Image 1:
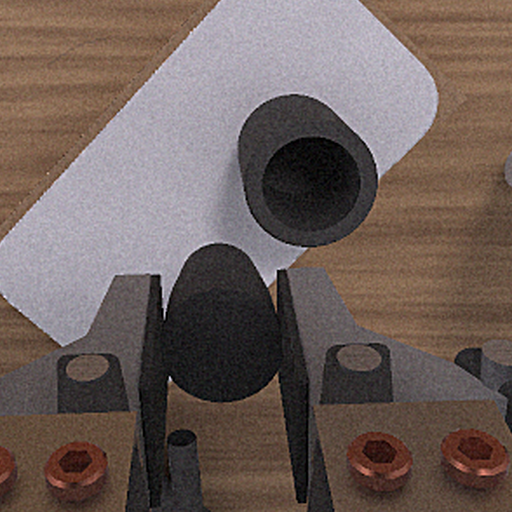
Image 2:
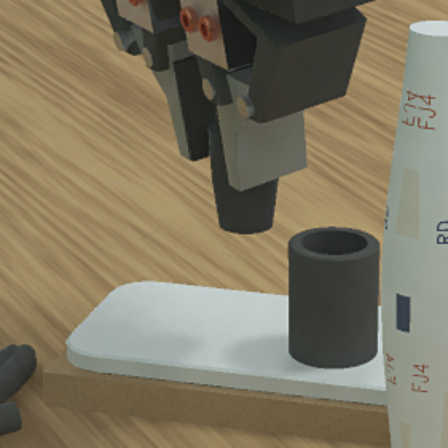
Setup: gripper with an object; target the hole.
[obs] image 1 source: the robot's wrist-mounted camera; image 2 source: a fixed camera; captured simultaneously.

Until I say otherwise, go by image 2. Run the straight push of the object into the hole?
No. Move the object 20.3 mm right and 5.8 mm towards the camera. Then push it straight in.
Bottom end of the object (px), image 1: [218, 279]
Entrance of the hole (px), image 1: [311, 184]
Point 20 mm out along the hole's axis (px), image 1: [331, 223]
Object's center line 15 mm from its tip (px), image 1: [220, 319]
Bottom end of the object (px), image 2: [246, 224]
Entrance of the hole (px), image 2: [334, 242]
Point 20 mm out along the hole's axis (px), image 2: [334, 159]
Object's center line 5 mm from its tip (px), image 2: [245, 204]
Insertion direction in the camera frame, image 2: [-0.04, 0.90, 0.43]
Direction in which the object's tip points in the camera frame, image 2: [-0.04, 0.90, 0.43]
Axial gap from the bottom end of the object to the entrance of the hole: 2.0 mm
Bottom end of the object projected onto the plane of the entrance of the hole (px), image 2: [246, 232]
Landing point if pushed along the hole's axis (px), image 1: [218, 274]
